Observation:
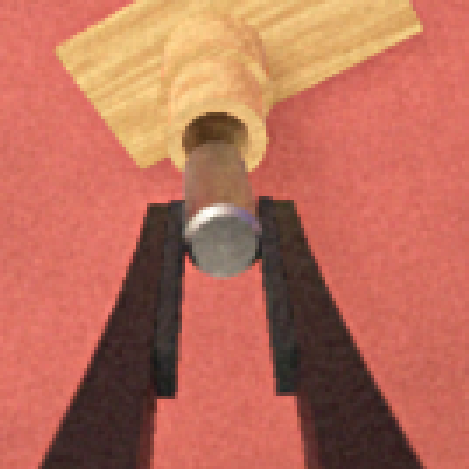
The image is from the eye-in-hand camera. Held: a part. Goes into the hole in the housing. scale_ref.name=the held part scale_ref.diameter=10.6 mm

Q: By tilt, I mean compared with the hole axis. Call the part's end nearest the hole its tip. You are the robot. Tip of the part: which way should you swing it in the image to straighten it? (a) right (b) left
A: a

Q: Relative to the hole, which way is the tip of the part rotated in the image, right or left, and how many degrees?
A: Left, 2 degrees

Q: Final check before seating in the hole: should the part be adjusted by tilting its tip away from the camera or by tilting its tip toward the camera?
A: It should be adjusted by tilting its tip 17° toward the camera.

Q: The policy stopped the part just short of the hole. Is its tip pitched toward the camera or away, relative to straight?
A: Its tip is pitched away from the camera.

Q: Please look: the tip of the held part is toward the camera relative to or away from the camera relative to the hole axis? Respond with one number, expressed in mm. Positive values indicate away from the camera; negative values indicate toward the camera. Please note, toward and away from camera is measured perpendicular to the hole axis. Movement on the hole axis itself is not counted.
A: 2.0

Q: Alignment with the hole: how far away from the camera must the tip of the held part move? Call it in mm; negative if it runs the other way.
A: -2.0
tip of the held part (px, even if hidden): [215, 169]
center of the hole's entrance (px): [216, 141]
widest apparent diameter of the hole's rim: 69 px
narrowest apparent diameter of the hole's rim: 58 px
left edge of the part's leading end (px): [190, 170]
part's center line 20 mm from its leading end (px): [220, 210]
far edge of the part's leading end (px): [216, 193]
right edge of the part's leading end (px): [240, 169]
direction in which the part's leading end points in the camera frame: [-0.04, -0.23, 0.97]
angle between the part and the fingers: 4°
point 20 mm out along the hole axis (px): [218, 210]
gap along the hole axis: 6.0 mm
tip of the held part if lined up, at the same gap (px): [217, 160]
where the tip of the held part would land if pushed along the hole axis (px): [215, 150]
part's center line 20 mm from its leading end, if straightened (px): [216, 244]
